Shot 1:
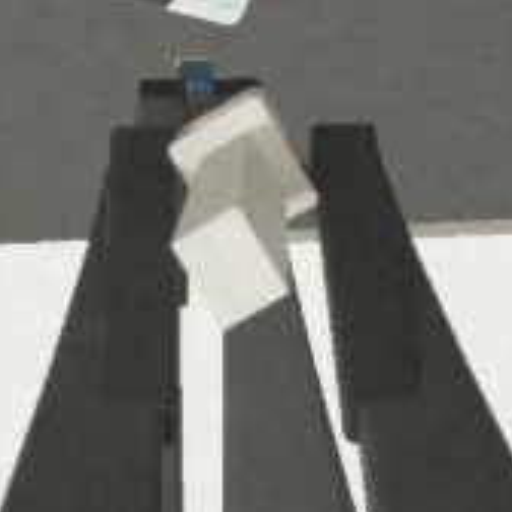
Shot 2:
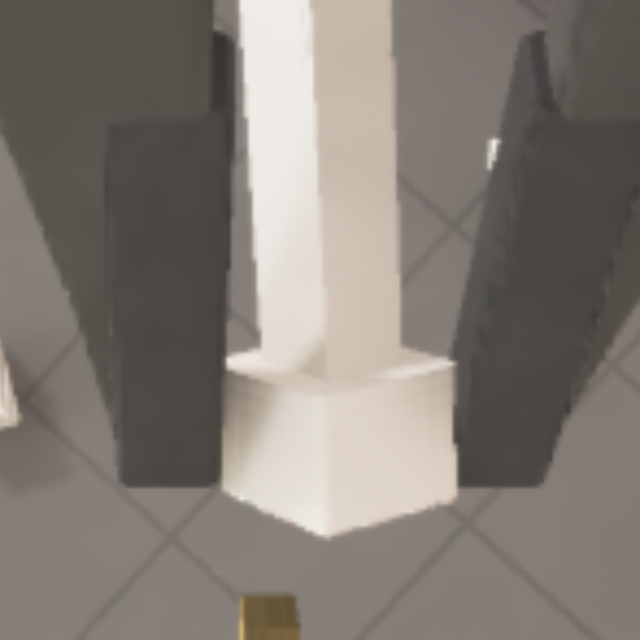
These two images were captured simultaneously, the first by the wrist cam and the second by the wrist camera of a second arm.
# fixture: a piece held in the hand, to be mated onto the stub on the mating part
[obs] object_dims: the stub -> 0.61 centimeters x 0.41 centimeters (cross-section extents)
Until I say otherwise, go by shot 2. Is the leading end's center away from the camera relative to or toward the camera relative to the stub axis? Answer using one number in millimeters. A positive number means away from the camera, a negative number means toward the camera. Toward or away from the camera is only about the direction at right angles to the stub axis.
3.9

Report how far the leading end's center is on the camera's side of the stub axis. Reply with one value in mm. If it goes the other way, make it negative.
-3.9

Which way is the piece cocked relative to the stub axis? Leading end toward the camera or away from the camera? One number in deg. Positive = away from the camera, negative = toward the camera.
1

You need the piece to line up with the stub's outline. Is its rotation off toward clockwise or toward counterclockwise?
It's off toward counterclockwise.

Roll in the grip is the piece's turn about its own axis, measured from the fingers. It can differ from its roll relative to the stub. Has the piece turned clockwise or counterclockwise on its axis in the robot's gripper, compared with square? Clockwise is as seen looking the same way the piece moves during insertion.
Counterclockwise

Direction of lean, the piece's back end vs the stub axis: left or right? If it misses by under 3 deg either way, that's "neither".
Left
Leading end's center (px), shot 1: (245, 157)
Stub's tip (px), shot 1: (203, 174)
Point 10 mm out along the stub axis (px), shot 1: (205, 190)
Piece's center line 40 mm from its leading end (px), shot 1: (233, 241)
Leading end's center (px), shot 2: (337, 495)
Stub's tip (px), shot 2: (269, 610)
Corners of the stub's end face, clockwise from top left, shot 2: (240, 595), (294, 595), (300, 626), (243, 626)
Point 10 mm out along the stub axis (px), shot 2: (272, 482)
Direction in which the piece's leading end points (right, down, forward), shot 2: [0.08, 0.92, 0.38]
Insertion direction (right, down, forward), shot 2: [0.00, 0.92, 0.38]
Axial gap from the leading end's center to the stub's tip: 7.8 mm
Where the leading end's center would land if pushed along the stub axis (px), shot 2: (333, 592)
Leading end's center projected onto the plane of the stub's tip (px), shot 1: (242, 146)

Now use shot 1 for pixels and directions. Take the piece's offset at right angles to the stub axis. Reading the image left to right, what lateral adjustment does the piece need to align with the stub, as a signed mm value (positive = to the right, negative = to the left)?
-5.0 mm
